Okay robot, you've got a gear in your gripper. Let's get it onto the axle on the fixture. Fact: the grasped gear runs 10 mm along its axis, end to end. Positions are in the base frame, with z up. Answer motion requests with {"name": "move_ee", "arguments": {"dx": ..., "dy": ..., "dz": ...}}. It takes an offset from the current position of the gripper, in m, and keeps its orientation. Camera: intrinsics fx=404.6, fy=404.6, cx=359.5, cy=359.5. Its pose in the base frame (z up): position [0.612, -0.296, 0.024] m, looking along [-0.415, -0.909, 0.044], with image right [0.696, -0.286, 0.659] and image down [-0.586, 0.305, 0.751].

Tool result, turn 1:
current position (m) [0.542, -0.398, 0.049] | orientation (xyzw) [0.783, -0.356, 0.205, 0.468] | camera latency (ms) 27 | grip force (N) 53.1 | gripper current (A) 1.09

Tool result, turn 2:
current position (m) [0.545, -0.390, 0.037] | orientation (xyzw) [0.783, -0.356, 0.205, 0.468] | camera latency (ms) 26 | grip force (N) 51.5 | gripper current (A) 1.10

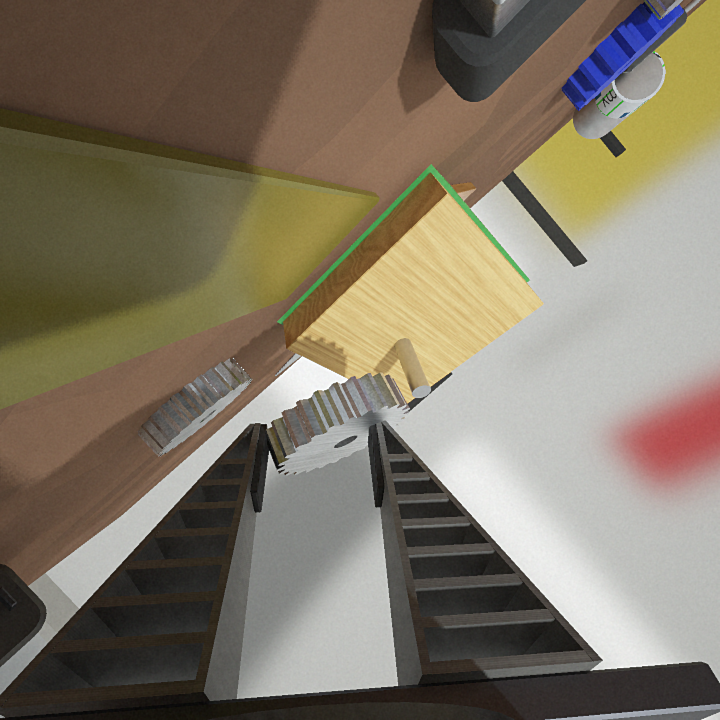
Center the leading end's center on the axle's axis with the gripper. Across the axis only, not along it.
{"name": "move_ee", "arguments": {"dx": 0.015, "dy": -0.019, "dz": 0.023}}
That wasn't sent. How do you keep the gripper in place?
{"name": "move_ee", "arguments": {"dx": 0.000, "dy": 0.000, "dz": 0.000}}
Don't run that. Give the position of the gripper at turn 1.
[0.542, -0.398, 0.049]
